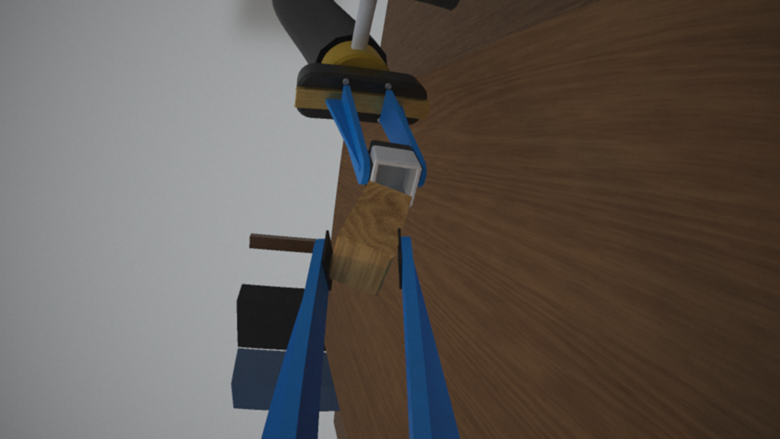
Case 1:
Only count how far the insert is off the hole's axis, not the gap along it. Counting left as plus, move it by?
-7 mm

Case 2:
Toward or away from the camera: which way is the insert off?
Toward the camera

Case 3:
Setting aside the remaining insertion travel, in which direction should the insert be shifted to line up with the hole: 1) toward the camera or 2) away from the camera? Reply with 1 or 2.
2

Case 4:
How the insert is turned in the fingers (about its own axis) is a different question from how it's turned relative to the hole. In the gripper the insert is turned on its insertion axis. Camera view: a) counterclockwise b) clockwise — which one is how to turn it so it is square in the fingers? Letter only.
a

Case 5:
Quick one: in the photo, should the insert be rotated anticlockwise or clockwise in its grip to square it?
It should be rotated anticlockwise in its grip.

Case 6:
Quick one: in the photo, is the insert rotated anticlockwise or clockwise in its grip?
It's rotated clockwise in its grip.

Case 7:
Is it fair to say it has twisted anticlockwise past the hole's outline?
No

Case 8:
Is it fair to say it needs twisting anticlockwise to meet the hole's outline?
Yes

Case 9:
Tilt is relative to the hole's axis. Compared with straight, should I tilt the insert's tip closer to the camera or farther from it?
Closer to the camera.

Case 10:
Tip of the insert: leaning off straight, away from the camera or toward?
Away

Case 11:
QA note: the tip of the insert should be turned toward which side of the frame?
Left

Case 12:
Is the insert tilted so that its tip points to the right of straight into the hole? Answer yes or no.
yes
